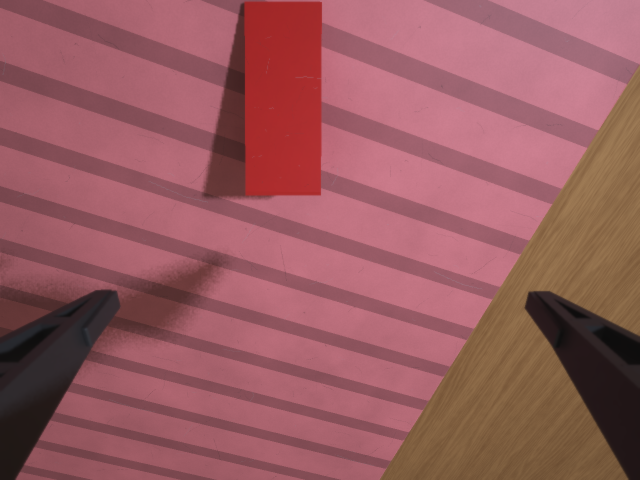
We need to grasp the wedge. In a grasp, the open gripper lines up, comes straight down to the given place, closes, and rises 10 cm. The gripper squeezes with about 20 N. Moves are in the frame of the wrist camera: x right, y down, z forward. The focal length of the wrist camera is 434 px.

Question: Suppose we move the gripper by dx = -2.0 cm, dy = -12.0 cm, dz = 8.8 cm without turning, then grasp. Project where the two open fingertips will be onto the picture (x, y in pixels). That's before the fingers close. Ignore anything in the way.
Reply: (163, 18) and (395, 18)

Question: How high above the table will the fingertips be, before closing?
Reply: 1.4 cm

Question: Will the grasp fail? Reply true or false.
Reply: true
